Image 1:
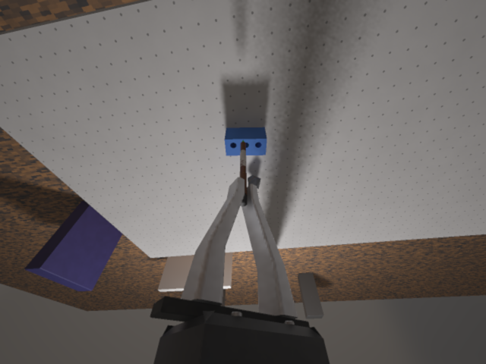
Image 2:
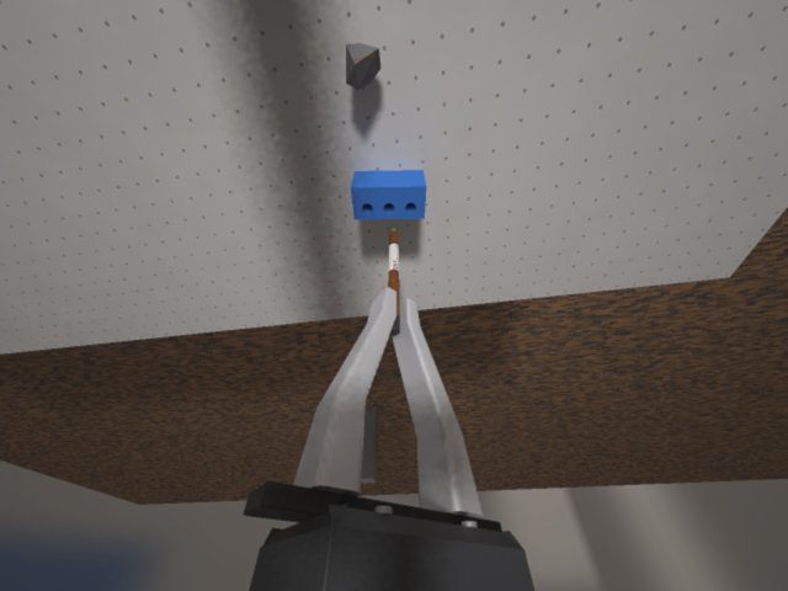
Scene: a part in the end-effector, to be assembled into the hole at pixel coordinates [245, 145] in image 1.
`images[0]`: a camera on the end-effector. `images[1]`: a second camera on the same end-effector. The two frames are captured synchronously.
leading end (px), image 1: (243, 140)
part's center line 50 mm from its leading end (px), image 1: (243, 163)
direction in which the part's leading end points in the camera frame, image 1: [0.00, -0.69, 0.73]
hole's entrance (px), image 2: (389, 208)
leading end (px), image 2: (393, 228)
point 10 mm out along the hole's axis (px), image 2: (388, 214)
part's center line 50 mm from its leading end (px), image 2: (393, 265)
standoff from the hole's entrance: 8.8 mm
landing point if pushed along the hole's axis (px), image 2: (393, 222)
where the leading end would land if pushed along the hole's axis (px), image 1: (243, 136)
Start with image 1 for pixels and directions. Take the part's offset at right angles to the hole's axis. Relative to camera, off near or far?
Near
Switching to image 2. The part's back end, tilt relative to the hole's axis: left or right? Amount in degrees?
0.0°
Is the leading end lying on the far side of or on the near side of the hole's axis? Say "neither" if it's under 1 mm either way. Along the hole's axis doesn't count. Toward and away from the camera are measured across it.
far side
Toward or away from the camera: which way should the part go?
Toward the camera
